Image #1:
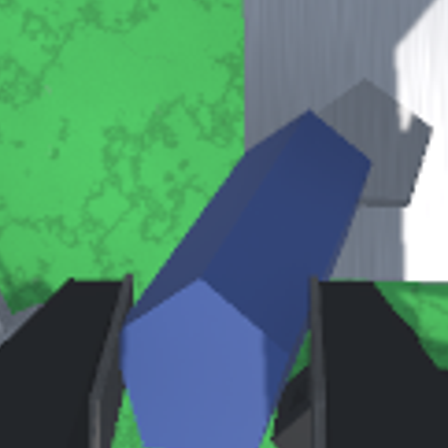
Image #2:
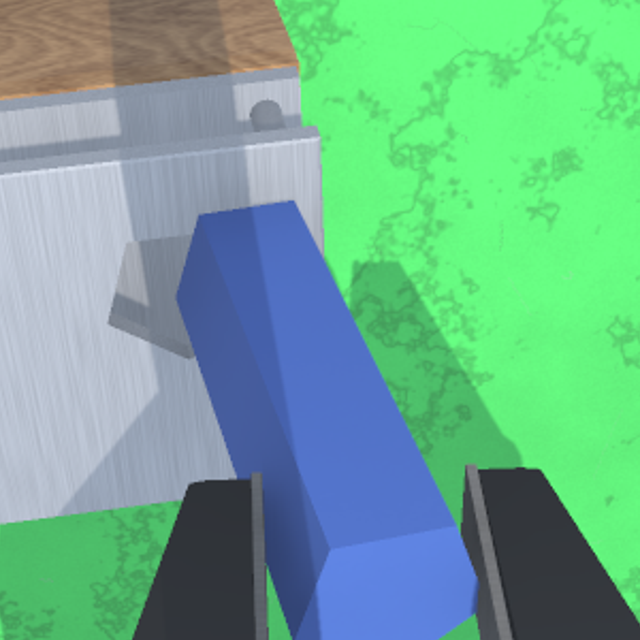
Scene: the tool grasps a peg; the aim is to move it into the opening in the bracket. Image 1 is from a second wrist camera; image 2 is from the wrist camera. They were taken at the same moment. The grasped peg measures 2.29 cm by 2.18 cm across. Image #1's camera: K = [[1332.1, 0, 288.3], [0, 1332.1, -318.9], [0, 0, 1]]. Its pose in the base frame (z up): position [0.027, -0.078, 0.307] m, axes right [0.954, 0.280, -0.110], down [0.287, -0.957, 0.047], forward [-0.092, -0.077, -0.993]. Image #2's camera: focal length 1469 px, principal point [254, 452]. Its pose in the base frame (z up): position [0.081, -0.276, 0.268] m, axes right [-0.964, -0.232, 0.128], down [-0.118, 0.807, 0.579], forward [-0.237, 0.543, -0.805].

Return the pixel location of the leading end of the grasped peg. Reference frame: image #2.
[249, 264]
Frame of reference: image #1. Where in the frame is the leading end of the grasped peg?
[308, 177]
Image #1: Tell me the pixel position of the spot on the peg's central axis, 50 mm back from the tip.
[241, 299]
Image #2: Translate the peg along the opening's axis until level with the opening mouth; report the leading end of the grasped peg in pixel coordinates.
[247, 258]
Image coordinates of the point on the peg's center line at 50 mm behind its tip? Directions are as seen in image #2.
[339, 477]
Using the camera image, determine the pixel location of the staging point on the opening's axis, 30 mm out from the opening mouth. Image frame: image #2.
[203, 416]
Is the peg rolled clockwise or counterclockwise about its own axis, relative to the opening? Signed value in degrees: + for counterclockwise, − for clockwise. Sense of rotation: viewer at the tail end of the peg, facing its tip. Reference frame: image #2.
-1
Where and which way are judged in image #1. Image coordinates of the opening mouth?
[366, 148]
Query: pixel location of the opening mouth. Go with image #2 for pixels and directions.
[182, 293]
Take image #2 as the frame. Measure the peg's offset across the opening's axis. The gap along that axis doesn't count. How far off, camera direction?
3.8 mm too close to the camera.
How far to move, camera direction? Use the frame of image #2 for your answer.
3.8 mm away from the camera.
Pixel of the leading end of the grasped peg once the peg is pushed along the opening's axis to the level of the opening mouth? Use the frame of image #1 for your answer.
[309, 174]
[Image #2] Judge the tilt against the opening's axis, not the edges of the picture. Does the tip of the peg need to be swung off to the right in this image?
Yes.
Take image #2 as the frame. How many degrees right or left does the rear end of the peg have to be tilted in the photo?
5° left.
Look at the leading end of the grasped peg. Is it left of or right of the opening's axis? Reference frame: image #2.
right
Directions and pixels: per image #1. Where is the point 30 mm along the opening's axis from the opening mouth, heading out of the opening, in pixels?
[356, 210]
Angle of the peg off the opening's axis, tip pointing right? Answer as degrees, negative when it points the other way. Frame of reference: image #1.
5
